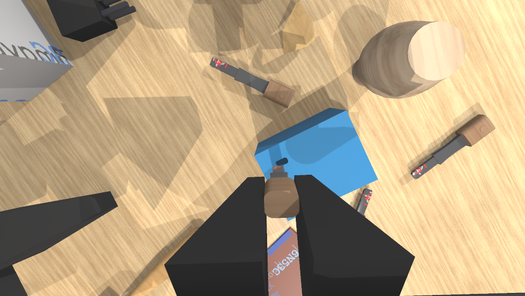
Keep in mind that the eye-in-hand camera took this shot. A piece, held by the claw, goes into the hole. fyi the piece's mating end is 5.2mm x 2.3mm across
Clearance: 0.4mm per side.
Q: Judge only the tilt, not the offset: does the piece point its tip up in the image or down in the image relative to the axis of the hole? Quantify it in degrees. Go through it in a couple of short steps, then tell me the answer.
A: Tip at (278, 167)
30 mm back along its center line: (279, 185)
If it were straight, that would be at (279, 185)
The difference has a component of 0.0 px down in the image
At about 2.65 px/mm, that's 0.0 / 2.65 = 0.0 mm
Its back end leans asin(0.0 / 30) = 0° that way
Answer: 0°
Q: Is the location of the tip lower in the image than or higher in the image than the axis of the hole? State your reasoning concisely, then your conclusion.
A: Tip at (278, 167), hole at (281, 162)
Gap along the axis ≈ 0.4 mm
Pushed straight in, it lands at (278, 167)
Its miss has a component of 4.8 px down in the image
Scale that way ≈ 2.11 px/mm
Offset = 4.8 / 2.11 = 2.3 mm
Answer: Lower
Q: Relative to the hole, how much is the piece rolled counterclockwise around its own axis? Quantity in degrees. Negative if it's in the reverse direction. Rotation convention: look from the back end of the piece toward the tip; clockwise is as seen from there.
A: -24
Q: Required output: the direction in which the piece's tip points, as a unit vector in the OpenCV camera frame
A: [0.03, -0.16, 0.99]
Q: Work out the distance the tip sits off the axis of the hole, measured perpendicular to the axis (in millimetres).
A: 2.8
